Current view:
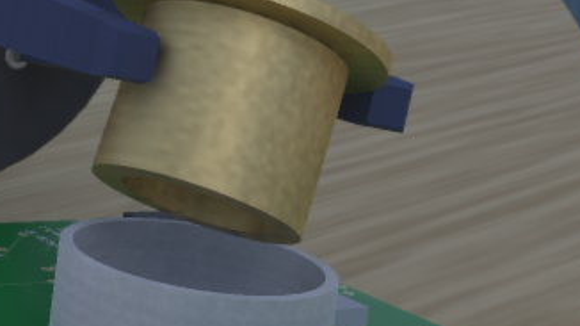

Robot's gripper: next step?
Swing the held spacer's rear end 10° to the left and 23° nearer to the camera, pivoting on its leading end. Shift the held spacer 1.7 mm nearer to the camera. Then push it straight in.
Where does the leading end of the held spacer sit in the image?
x=194, y=205
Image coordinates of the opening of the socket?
x=197, y=255
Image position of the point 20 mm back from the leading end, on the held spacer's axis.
x=244, y=42
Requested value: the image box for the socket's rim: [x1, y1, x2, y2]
[72, 220, 324, 295]
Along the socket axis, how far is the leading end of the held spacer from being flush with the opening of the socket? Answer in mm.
5.2 mm
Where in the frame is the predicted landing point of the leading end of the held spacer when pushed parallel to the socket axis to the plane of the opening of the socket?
x=188, y=250
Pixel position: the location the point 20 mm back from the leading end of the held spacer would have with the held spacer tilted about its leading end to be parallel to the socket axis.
x=215, y=30
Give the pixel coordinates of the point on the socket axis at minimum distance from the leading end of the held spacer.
x=203, y=209
